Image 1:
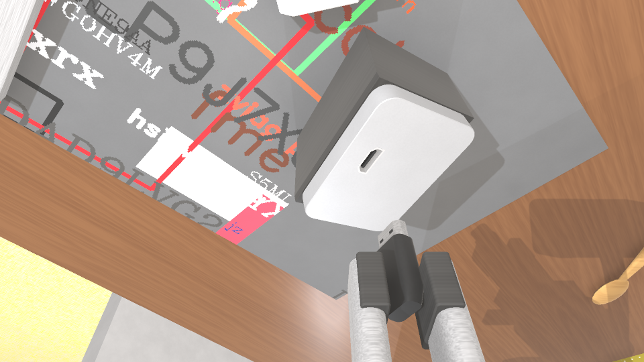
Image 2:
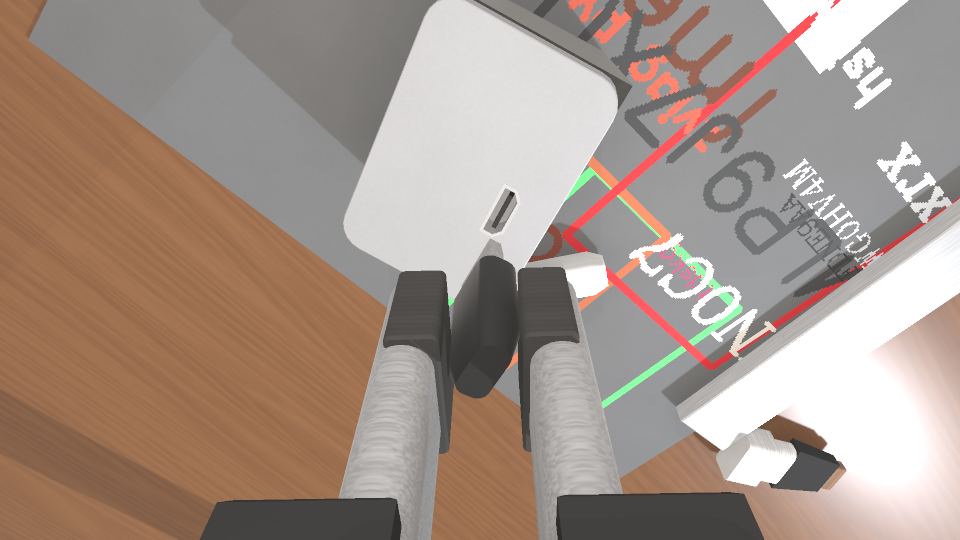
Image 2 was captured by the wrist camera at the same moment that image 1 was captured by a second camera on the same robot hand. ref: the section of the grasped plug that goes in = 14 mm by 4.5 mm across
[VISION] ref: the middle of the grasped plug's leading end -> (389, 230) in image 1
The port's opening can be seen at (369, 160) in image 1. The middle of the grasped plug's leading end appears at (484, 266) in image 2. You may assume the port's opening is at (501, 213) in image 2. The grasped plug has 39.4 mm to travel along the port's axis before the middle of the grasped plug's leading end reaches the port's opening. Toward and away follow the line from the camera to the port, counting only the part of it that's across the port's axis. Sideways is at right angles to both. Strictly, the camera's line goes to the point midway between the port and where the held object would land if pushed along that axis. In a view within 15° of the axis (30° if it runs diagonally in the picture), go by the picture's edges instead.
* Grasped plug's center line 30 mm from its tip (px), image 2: (483, 350)
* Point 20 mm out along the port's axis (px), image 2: (489, 238)
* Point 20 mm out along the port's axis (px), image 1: (381, 191)
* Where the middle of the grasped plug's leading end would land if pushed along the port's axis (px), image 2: (509, 209)
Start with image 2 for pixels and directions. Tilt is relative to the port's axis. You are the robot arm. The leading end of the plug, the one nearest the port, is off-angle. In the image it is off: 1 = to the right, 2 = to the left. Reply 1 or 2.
2
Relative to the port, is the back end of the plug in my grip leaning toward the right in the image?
Yes
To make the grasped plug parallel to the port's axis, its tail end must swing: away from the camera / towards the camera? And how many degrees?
Towards, 2°
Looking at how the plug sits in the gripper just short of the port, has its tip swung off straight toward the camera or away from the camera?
Its tip has swung 2° toward the camera.
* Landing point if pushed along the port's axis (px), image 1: (364, 163)
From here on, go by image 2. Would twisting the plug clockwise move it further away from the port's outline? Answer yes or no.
Yes
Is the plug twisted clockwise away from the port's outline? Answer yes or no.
Yes
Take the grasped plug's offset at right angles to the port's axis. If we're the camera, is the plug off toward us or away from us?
toward us
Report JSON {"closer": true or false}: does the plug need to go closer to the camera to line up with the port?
{"closer": false}
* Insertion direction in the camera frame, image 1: [-0.18, -0.70, 0.69]
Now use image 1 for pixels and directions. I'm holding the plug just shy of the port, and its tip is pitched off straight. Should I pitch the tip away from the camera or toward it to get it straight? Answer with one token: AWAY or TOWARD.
TOWARD
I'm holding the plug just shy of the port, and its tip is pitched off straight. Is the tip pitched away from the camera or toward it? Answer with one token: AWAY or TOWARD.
AWAY
